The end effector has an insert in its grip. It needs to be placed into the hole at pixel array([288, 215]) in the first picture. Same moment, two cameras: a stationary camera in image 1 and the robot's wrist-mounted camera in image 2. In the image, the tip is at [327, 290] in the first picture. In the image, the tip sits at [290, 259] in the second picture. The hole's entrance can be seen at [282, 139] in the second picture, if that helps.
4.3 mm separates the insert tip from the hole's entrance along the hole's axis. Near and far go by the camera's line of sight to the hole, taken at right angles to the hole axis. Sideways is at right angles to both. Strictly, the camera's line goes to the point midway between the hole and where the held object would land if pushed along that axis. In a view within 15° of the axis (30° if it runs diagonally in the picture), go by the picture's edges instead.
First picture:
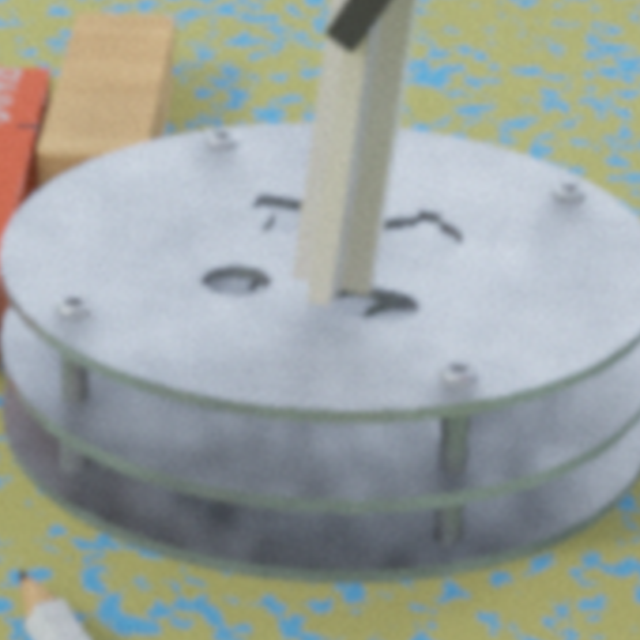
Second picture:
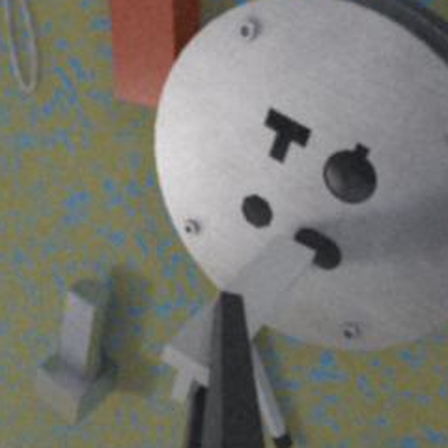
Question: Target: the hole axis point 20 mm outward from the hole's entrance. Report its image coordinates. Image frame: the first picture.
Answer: [291, 117]
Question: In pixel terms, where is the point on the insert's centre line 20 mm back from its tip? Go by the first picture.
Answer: [342, 184]
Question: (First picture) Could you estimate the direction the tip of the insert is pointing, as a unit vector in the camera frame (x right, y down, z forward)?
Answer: [-0.10, 0.90, 0.42]
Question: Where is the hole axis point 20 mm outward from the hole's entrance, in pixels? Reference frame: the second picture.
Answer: [250, 159]
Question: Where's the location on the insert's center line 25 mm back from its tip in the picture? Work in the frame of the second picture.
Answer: [260, 293]
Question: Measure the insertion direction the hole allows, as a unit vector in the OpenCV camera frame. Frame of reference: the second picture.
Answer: [0.50, -0.36, 0.79]
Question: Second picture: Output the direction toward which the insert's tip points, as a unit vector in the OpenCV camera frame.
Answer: [0.41, -0.31, 0.86]
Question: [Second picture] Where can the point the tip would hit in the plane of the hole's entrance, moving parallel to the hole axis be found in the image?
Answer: [296, 253]
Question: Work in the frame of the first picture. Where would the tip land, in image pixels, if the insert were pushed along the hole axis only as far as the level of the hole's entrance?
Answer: [326, 312]
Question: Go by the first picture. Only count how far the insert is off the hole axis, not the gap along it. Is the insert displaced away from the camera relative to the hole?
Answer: No
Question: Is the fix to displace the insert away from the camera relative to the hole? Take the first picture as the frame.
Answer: Yes
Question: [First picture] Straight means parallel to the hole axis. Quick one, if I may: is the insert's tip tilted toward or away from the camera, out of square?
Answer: Toward
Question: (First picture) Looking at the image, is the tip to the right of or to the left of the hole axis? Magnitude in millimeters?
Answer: 8 mm right
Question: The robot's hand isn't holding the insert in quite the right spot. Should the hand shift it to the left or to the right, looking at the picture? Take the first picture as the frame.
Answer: It should shift it to the left.
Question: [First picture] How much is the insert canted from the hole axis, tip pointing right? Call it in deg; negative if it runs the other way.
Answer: -6
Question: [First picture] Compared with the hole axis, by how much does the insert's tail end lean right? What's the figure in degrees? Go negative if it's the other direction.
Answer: +6
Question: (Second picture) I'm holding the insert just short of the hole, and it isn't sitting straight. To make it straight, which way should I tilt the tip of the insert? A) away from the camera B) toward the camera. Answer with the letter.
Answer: B
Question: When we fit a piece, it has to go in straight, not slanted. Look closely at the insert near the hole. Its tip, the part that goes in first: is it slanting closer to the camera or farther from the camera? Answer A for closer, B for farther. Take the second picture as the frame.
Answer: B
